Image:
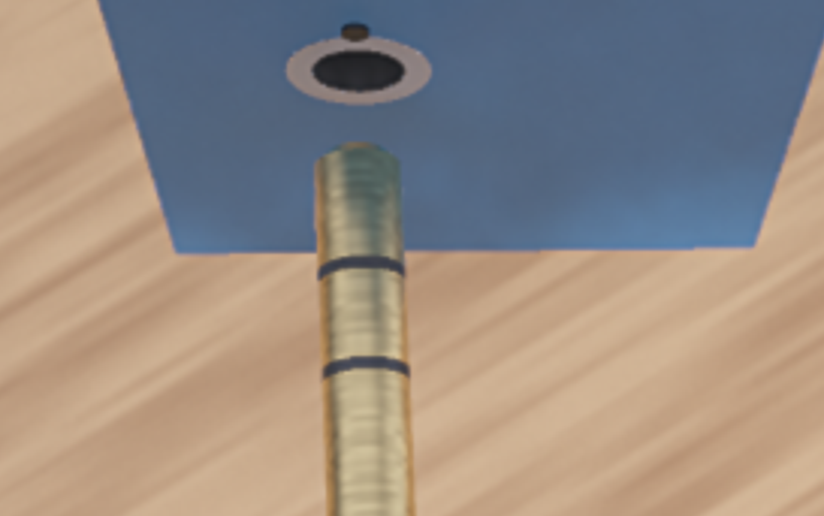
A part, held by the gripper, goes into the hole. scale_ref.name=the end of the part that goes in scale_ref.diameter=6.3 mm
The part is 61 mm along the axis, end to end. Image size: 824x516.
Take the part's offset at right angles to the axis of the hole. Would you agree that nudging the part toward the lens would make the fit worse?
No

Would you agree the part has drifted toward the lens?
No

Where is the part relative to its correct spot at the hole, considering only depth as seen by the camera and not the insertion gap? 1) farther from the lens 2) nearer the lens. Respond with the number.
1

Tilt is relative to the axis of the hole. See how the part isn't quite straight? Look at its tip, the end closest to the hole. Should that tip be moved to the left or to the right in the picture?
Right

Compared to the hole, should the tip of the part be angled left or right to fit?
Right.
